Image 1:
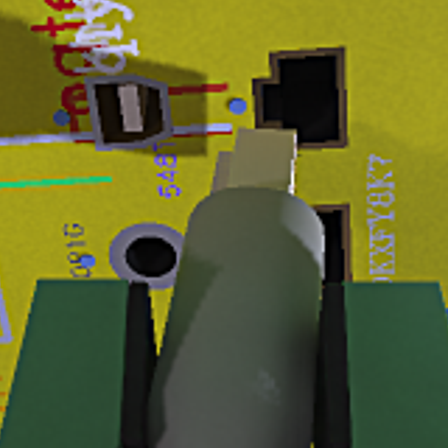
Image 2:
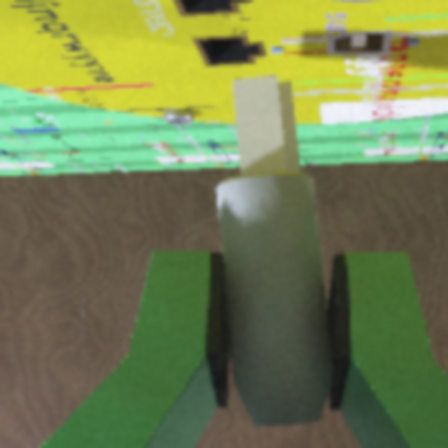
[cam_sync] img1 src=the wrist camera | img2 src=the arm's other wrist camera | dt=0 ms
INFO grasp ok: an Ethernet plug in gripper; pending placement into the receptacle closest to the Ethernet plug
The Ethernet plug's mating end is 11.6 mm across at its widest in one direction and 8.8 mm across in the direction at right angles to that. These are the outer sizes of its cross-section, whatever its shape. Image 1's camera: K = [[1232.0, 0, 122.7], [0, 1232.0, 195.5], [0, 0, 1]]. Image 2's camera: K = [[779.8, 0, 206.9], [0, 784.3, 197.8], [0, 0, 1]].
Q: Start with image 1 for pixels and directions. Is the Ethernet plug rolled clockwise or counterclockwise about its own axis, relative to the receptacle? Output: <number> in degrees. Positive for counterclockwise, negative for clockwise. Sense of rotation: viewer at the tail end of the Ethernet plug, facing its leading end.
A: -4
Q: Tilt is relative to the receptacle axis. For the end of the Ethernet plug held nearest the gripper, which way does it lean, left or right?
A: left
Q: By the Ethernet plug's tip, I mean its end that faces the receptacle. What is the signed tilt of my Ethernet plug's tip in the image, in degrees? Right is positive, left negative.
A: 5°
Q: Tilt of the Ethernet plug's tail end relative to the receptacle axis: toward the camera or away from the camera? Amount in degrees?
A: 0°
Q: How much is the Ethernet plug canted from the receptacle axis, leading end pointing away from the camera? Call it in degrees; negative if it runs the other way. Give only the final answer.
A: 0
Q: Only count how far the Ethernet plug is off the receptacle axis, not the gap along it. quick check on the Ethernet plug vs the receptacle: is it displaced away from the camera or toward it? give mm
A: away from the camera, 4.4 mm
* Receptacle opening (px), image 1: (309, 100)
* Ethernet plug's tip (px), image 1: (266, 170)
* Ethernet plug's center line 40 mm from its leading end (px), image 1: (231, 418)
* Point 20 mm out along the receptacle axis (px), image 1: (315, 196)
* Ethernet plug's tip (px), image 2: (255, 88)
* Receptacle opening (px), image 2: (225, 51)
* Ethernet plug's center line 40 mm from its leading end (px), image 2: (280, 351)
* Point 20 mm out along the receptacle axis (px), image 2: (225, 172)
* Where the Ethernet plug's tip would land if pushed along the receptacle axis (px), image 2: (255, 39)
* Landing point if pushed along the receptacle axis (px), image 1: (266, 134)
